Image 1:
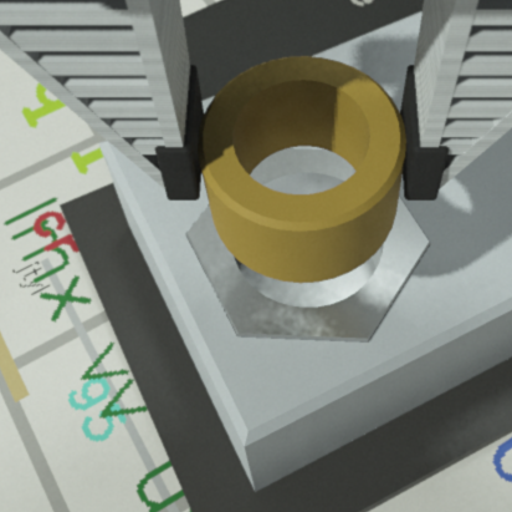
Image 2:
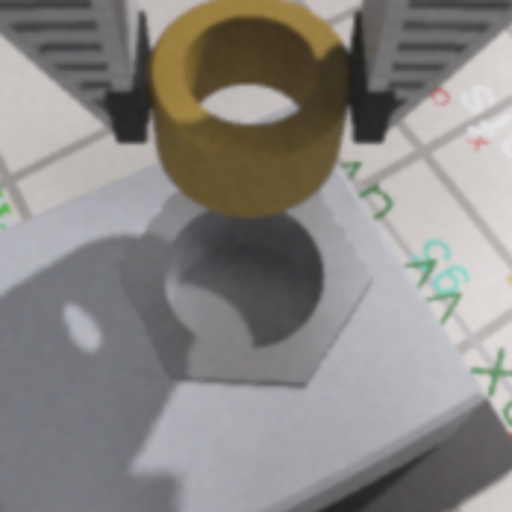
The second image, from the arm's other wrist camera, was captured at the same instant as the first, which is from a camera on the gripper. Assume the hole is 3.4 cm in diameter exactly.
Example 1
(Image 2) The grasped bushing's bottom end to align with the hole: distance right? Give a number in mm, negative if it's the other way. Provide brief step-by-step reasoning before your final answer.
Lower end at (248, 134), hole at (244, 273)
Gap along the axis ≈ 36.6 mm
Pushed straight in, it lands at (247, 224)
Its miss has a component of 2.7 px right
Scale that way ≈ 4.68 px/mm
Offset = 2.7 / 4.68 = 0.6 mm
=> -0.6

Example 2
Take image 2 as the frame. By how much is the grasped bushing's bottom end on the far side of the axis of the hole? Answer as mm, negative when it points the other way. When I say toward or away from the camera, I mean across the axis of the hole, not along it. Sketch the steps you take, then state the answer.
Image 2: lower end at (248, 134), hole at (244, 273)
Image 1: lower end at (303, 197), hole at (307, 236)
Let g be the gap along the axis, d the offset away from image 2's camera, and s the offset to the right in image 2
s ≈ 0.6 mm
In image 2 it looks 24.9 mm out along the axis: 0.39 g + 0.92 d = 24.9
In image 1 it looks 7.1 mm out along the axis: 0.47 g - 0.88 d = 7.1
Solving: g = 36.7 mm, d = 11.5 mm
=> 11.5
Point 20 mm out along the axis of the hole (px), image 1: (307, 190)
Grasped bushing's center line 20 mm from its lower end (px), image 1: (301, 135)
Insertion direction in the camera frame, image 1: [0.01, 0.51, 0.86]
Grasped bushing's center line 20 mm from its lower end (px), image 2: (250, 67)
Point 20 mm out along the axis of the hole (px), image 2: (244, 232)
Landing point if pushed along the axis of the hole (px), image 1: (304, 284)

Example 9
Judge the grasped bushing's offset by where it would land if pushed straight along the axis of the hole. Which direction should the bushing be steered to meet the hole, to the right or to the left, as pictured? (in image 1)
It should be steered to the right.

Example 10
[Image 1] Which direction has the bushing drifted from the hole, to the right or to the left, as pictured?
It has drifted to the left.
